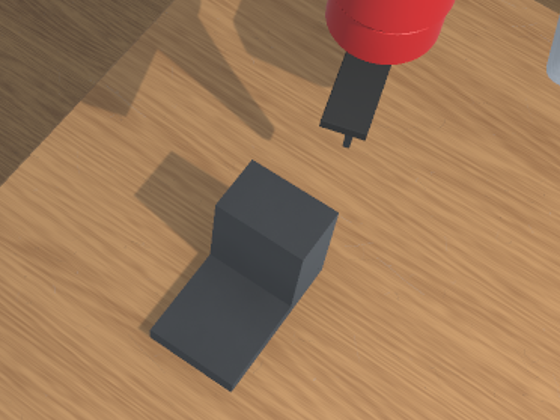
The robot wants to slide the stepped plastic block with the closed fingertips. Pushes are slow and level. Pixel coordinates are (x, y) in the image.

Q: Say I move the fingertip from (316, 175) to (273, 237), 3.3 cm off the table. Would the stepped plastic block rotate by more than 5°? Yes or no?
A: No

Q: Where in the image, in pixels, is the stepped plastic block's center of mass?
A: (260, 256)

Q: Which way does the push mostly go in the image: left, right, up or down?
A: down
